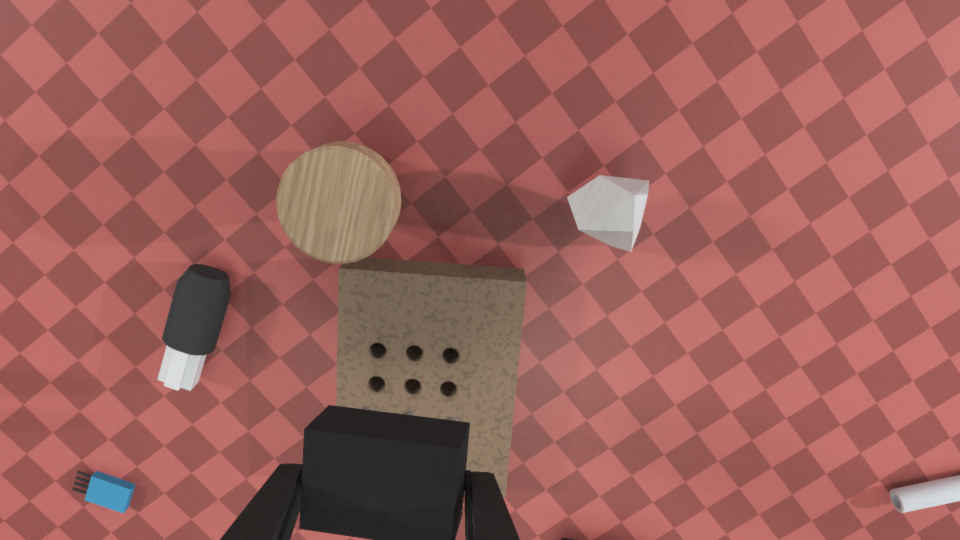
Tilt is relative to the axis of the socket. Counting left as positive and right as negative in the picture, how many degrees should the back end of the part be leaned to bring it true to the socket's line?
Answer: -8°

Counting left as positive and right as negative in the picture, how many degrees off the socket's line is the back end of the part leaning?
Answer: 8°

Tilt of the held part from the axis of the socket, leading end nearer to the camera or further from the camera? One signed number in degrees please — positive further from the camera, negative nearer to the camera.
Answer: 7

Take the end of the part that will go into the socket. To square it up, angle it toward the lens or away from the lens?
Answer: Toward the lens

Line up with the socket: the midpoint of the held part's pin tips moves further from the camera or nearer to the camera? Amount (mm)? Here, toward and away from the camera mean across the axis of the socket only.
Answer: Nearer, 3.3 mm

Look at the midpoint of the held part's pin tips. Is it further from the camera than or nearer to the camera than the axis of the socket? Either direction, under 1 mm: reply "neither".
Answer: Further

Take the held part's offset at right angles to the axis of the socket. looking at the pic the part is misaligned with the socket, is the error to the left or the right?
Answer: to the right

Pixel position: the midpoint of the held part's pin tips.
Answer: (407, 439)

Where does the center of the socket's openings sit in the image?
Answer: (413, 371)

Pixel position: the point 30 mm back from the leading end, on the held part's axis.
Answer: (378, 488)

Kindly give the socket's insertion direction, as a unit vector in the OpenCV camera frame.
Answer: [0.01, -0.27, 0.96]

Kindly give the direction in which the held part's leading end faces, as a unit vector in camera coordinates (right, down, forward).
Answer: [0.12, -0.12, 0.99]

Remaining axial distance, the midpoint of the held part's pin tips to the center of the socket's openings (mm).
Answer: 36.9 mm

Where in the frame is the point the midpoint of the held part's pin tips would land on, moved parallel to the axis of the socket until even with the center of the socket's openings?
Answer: (419, 381)

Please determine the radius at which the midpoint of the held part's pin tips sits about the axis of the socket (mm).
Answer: 4.2 mm
